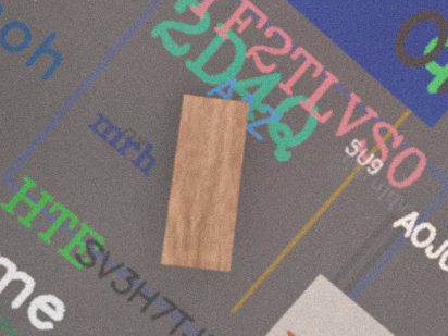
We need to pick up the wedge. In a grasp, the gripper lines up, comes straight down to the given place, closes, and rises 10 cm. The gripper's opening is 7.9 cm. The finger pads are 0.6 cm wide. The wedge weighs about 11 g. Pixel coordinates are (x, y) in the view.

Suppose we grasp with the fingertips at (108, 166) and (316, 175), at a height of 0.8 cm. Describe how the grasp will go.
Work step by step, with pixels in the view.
Way in: clear.
The fingers overlap it by 0.4 cm from their tips.
Width at the pads: 2.5 cm
Once gripped, the pads press on it about 5° from head-on.
Weight: about 11 g
Center of mass: (204, 197), 1.1 cm horizontally from the middle of where it's gripped
The pads can hold that.
Answer: It's held firmly, and lifts cleanly.
